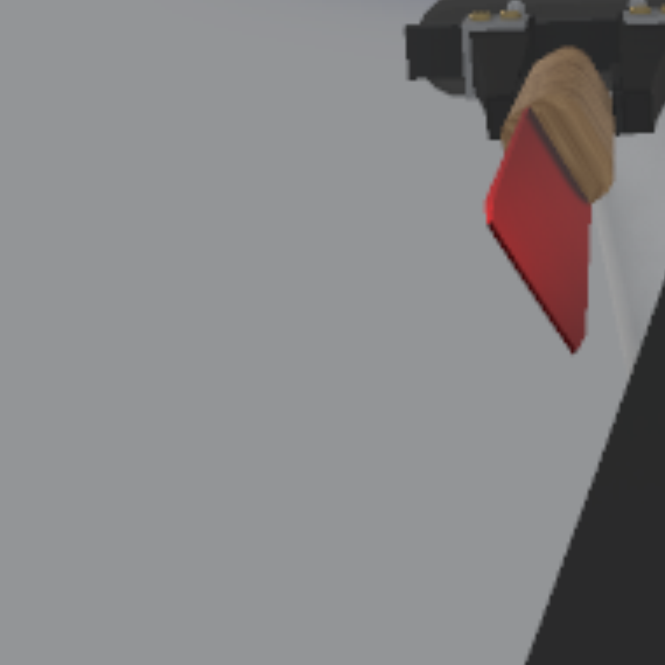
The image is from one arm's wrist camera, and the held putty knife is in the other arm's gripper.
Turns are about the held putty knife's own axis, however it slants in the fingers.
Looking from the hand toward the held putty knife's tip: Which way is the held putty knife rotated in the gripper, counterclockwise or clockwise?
clockwise
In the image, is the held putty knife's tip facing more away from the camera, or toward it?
toward
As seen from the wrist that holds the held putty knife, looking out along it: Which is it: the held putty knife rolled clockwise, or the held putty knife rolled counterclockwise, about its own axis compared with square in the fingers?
clockwise
